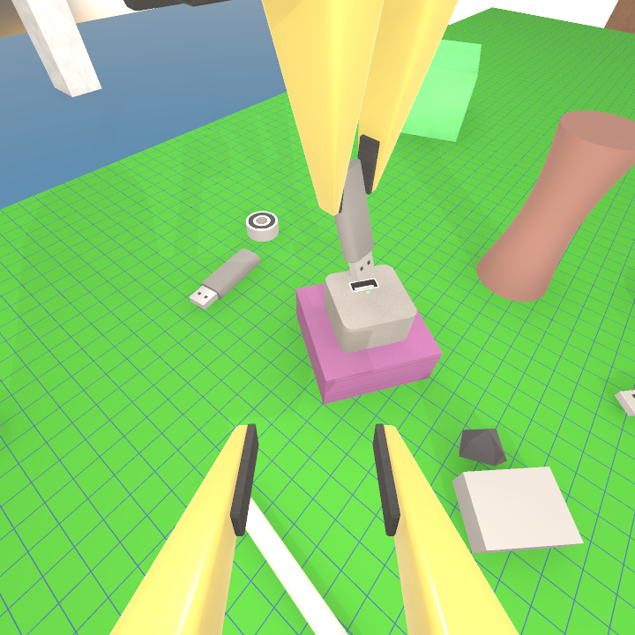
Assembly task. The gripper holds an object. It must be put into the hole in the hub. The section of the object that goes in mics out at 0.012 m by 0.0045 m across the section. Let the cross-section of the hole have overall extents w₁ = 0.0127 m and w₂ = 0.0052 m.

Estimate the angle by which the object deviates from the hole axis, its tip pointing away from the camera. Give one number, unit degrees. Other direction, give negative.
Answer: -7
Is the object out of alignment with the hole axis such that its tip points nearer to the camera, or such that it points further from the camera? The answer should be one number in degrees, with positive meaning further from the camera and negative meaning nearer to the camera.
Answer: -7
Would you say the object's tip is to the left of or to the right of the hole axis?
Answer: left
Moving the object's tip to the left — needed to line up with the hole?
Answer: no
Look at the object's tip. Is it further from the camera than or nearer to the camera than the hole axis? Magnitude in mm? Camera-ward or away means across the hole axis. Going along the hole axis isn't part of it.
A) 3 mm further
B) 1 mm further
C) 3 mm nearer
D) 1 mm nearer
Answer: A
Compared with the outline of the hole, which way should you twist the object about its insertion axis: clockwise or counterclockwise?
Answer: Twist it clockwise.
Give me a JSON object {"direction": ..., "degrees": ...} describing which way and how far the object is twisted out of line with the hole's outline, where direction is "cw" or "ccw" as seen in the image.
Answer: {"direction": "ccw", "degrees": 31}
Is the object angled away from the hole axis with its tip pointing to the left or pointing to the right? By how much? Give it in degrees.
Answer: right, 17 deg
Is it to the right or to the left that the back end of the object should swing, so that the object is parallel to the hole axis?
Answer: right
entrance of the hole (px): (363,284)
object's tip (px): (363,274)
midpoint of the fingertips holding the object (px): (348,199)
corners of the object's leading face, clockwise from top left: (351,279), (367,266), (374,268), (359,282)
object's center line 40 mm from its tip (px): (348,195)
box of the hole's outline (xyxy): [349, 278, 378, 291]
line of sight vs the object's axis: 55 deg
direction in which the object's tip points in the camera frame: [0.24, 0.73, 0.64]
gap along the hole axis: 4 mm
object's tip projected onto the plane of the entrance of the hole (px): (362,280)
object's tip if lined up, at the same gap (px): (365,278)
